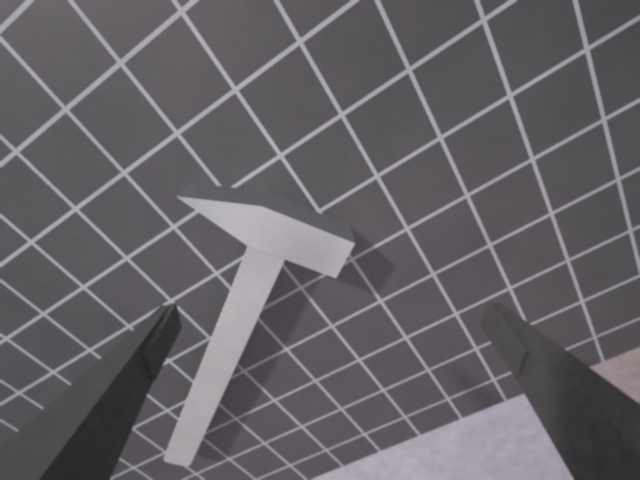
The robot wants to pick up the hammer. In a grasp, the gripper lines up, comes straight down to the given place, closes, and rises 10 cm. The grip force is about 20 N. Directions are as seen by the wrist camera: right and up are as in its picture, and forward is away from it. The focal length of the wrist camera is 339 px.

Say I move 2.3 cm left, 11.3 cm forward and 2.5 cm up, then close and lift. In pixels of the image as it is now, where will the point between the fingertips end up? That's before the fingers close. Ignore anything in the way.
(291, 237)

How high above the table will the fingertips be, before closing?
1.1 cm

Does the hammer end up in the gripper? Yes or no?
Yes

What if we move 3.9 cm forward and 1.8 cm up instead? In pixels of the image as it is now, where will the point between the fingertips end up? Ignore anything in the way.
(329, 253)

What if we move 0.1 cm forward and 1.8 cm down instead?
(333, 369)

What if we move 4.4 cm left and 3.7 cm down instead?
(196, 428)

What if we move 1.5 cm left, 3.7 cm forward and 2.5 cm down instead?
(294, 352)
